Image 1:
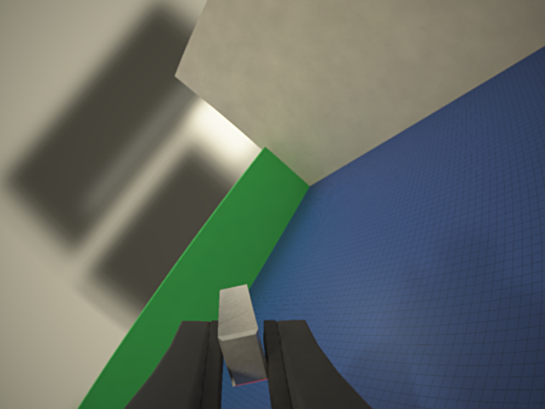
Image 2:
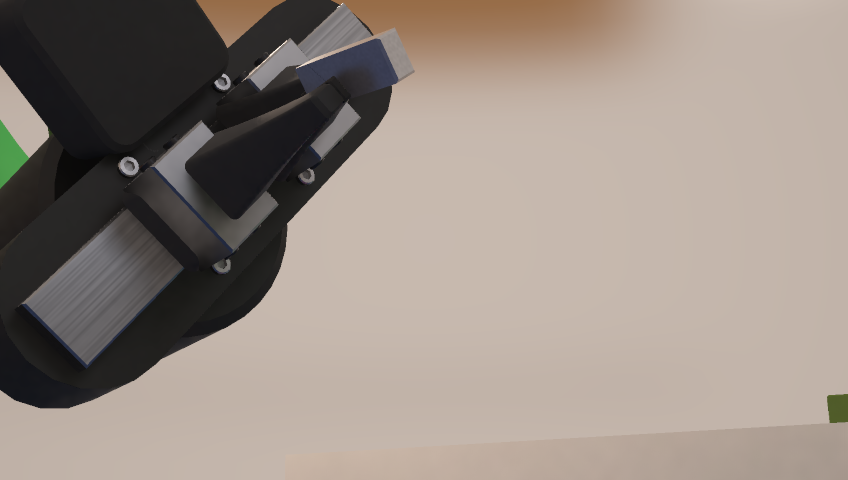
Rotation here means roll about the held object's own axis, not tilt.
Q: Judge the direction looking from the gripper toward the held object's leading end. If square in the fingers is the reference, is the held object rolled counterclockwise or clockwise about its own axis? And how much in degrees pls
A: 12 deg counterclockwise
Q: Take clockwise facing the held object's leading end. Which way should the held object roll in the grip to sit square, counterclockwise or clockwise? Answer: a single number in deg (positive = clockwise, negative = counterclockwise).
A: -12
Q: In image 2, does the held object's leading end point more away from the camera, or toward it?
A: Toward
